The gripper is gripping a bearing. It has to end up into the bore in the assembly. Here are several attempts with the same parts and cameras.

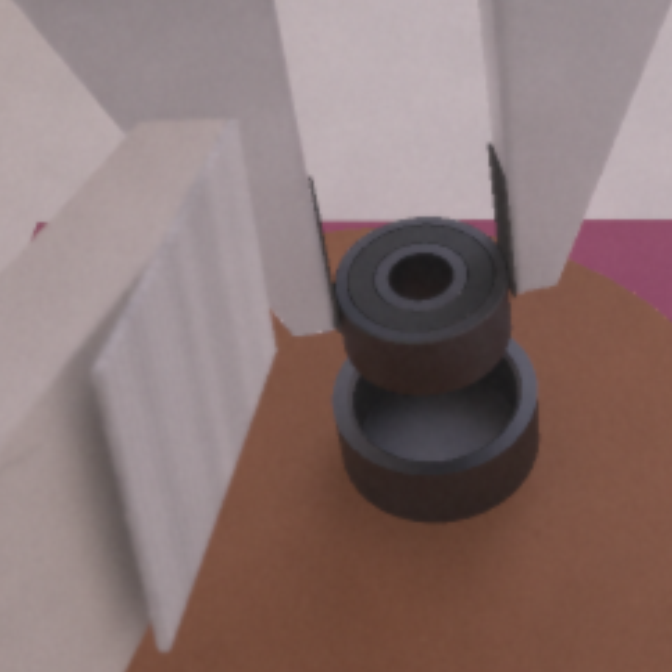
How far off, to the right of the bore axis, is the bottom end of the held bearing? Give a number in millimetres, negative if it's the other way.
0.0
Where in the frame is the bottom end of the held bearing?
[427, 329]
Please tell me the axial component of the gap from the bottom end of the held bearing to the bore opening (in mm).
14.4 mm

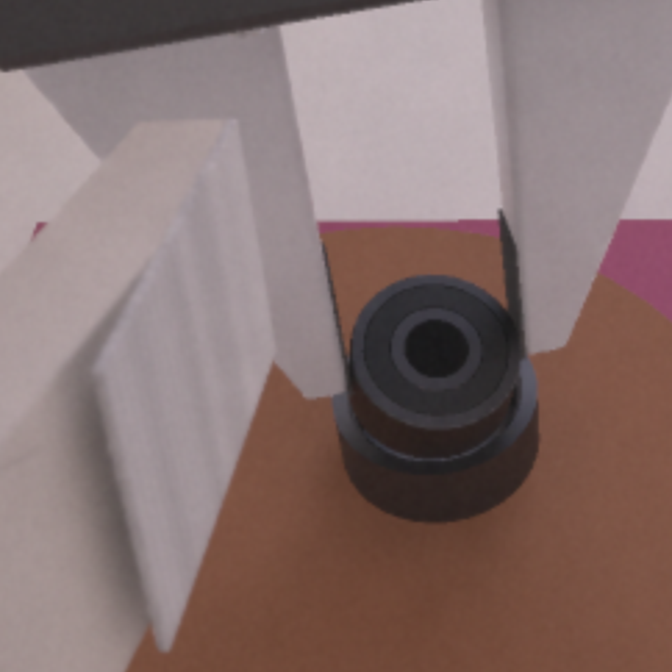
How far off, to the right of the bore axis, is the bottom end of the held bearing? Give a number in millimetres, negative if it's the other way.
-0.6
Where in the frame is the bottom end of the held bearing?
[429, 382]
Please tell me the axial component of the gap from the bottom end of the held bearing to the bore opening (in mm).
4.8 mm

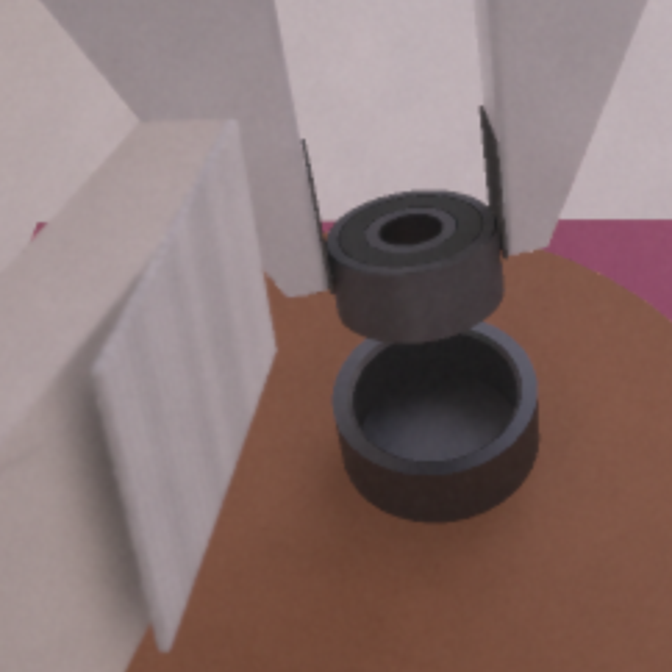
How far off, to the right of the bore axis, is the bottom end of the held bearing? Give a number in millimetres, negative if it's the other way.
-0.4
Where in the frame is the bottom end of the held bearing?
[420, 296]
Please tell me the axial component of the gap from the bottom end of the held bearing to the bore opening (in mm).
17.7 mm

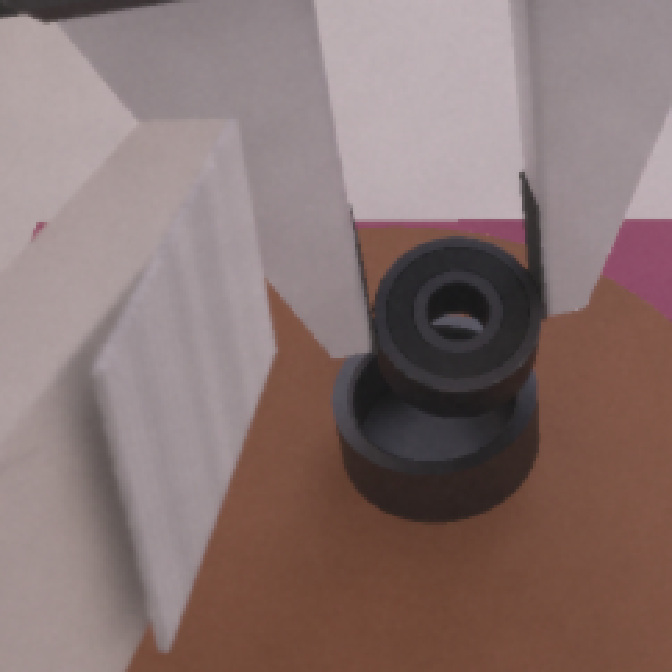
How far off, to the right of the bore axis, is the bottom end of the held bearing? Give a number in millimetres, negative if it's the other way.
4.2
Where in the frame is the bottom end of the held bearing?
[456, 341]
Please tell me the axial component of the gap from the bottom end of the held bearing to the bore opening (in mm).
6.3 mm

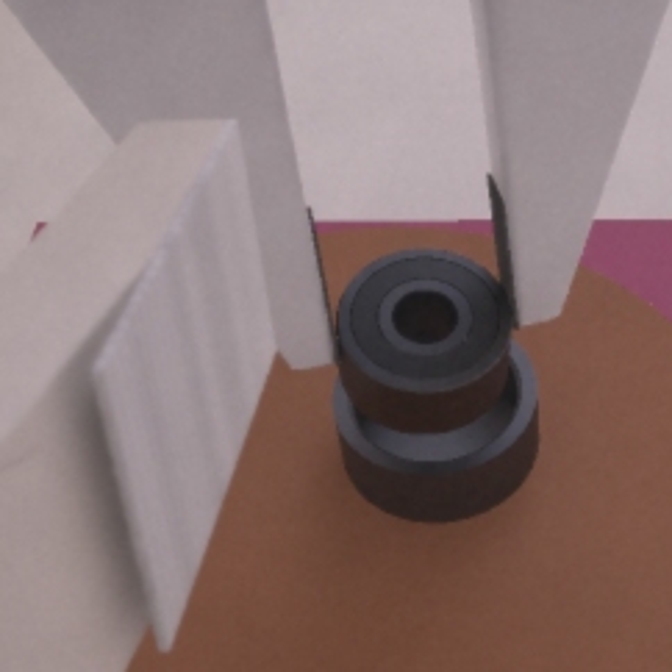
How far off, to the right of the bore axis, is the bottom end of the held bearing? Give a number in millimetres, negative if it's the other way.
-1.1
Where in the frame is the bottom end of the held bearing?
[423, 361]
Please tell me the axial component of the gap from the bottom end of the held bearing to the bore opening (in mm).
11.9 mm
